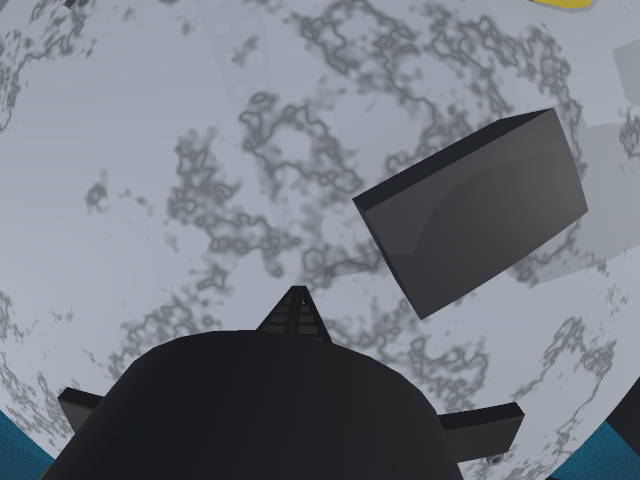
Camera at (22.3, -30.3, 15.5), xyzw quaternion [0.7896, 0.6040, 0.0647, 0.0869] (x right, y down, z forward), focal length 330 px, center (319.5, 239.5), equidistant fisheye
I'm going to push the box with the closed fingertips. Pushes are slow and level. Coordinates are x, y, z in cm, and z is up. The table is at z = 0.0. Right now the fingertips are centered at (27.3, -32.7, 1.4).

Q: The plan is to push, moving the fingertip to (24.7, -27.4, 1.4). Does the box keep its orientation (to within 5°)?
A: No

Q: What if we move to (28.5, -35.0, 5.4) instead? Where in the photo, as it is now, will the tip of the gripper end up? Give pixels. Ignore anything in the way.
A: (244, 371)

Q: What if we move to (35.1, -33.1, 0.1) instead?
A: (332, 400)
